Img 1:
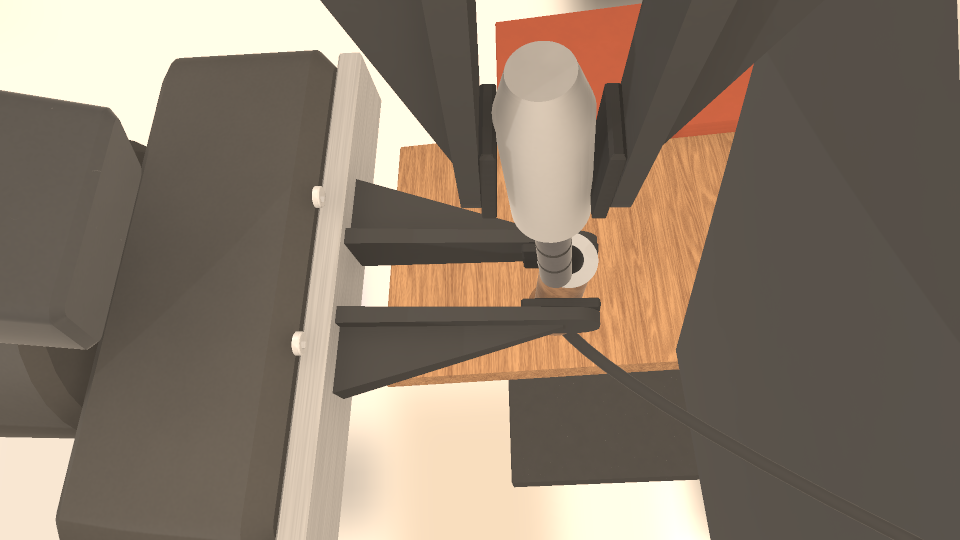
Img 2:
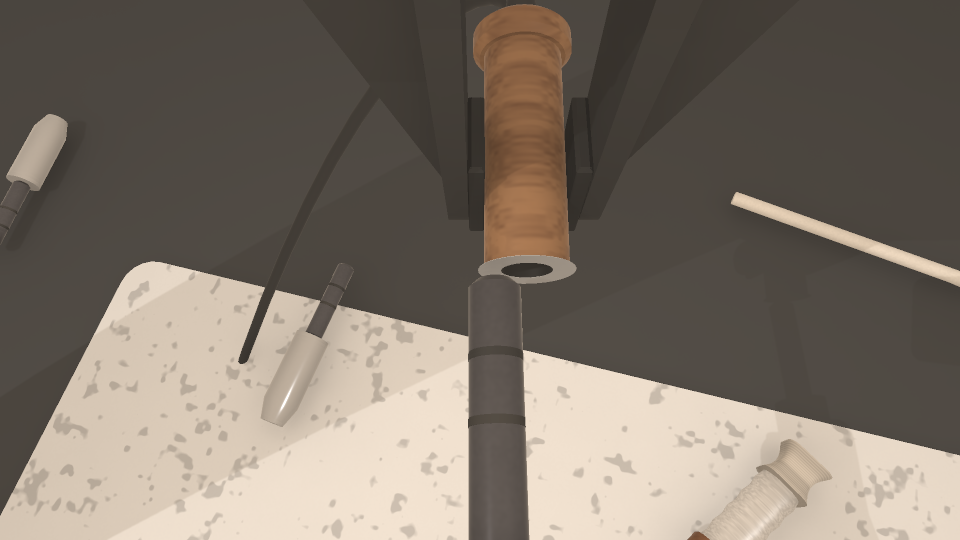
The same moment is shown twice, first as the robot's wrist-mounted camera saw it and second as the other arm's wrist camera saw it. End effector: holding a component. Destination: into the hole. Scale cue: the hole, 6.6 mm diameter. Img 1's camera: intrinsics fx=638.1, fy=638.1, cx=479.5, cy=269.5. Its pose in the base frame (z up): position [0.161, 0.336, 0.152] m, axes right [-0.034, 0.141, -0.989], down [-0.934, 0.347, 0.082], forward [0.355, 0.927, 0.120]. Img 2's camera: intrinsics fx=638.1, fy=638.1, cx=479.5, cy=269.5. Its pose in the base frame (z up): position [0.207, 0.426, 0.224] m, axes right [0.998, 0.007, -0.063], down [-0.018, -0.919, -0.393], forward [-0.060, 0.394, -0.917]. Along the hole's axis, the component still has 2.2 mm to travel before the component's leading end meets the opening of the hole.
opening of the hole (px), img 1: (567, 259)
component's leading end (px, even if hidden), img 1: (555, 274)
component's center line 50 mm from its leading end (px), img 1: (545, 134)
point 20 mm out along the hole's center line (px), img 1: (579, 216)
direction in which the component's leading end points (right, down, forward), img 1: [0.14, 0.36, 0.92]
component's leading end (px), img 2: (494, 281)
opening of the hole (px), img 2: (527, 270)
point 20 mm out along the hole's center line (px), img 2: (530, 433)
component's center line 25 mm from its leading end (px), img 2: (498, 499)
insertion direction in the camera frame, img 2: [0.00, -0.96, 0.29]
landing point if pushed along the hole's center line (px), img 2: (494, 264)
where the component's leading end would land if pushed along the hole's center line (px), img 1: (555, 278)

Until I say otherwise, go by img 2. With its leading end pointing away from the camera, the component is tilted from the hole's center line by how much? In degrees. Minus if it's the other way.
+6

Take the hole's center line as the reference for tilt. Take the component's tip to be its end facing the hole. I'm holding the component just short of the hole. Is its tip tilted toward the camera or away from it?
Away from the camera.

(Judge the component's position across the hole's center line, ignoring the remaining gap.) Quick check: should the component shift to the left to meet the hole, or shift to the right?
It should shift to the right.

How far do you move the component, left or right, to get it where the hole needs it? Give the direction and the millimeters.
4 mm right

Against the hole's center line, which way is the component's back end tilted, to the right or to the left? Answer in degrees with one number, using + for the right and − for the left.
+1

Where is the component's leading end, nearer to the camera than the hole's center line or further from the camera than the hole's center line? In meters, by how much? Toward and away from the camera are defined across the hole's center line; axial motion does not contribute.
nearer, 0.003 m
